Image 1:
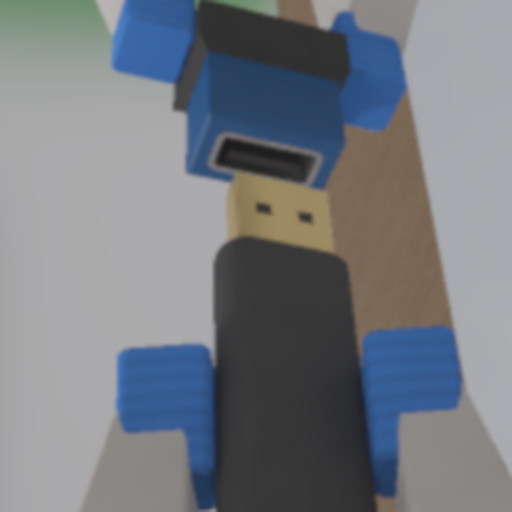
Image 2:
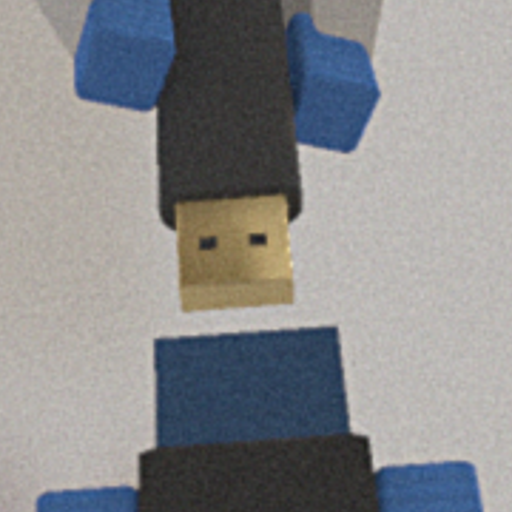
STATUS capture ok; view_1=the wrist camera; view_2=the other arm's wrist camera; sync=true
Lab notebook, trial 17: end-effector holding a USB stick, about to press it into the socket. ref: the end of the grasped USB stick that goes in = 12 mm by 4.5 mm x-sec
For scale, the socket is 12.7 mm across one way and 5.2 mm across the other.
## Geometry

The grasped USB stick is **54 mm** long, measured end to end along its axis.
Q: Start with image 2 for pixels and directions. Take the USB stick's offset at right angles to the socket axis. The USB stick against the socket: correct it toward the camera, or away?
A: away

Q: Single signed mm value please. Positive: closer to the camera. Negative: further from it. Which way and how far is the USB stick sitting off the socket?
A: 1.4

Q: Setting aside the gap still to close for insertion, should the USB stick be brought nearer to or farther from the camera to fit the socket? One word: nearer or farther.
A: farther

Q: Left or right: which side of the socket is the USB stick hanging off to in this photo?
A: left
